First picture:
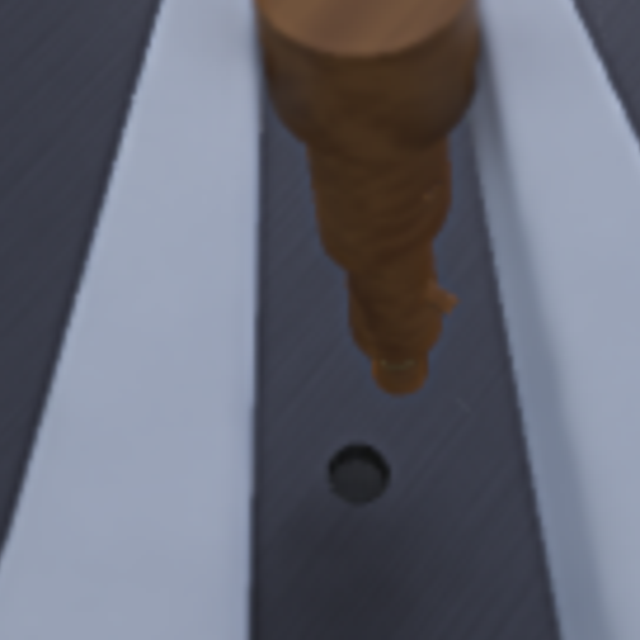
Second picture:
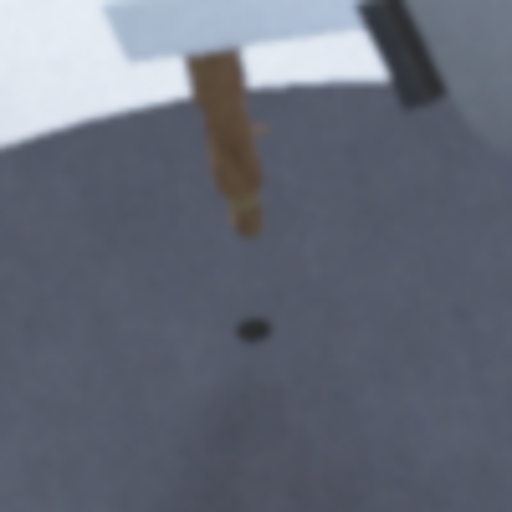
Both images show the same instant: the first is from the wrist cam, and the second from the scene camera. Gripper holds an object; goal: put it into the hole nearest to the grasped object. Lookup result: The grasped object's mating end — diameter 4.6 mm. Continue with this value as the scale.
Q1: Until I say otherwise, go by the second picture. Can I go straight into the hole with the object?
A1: Not yet. Tilt the object's top 4.4 degrees right and 3.3 degrees to the far side, pivoting on its tip. Move the object 0.9 mm left and 3.4 mm to the near side. Then guide it straight in.
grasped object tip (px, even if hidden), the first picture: (400, 374)
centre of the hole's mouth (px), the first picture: (358, 473)
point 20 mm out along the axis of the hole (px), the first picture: (368, 376)
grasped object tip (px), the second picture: (250, 230)
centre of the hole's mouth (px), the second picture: (254, 329)
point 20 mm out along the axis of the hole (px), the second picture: (242, 223)
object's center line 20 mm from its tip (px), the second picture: (227, 127)
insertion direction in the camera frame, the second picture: [-0.03, 0.77, 0.64]
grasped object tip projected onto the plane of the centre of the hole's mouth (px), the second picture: (258, 314)
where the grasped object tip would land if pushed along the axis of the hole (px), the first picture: (390, 450)
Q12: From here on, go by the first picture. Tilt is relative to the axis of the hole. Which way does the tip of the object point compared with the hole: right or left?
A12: Right
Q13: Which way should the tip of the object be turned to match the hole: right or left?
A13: Left
